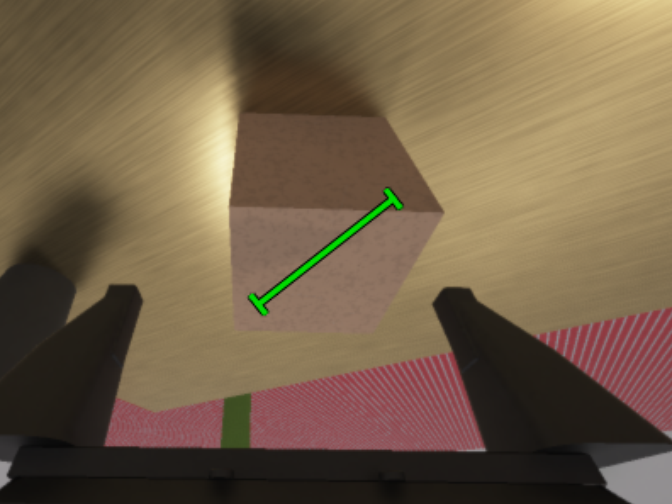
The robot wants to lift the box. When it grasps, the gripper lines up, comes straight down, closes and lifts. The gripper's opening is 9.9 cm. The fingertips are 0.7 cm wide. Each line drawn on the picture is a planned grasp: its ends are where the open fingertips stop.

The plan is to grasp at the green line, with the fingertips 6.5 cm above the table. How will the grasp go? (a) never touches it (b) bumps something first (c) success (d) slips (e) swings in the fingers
b
